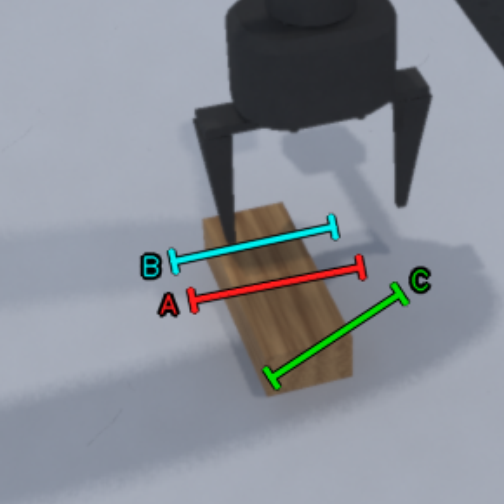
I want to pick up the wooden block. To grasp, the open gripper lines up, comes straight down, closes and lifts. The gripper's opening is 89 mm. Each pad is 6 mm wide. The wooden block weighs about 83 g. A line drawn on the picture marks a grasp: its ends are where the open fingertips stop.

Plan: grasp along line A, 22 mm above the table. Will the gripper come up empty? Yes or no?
No
